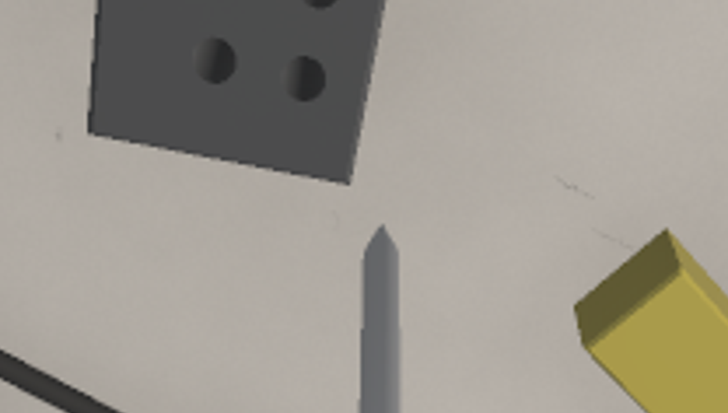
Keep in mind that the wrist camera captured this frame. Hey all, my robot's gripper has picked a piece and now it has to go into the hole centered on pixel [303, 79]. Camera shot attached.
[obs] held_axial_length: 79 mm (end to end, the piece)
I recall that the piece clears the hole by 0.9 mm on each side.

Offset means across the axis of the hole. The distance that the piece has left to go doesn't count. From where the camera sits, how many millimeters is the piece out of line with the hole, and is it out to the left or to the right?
9.4 mm, to the right
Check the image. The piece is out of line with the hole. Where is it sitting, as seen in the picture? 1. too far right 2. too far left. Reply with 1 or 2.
1
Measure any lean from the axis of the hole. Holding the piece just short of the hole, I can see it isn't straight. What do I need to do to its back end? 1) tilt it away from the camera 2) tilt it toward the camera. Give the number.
2
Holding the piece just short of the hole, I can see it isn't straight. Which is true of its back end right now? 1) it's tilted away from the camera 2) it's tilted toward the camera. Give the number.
1
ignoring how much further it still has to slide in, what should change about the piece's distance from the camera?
make it closer
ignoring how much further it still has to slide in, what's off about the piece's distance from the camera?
it's too far
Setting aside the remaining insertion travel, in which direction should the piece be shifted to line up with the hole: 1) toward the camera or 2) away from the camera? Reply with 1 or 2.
1
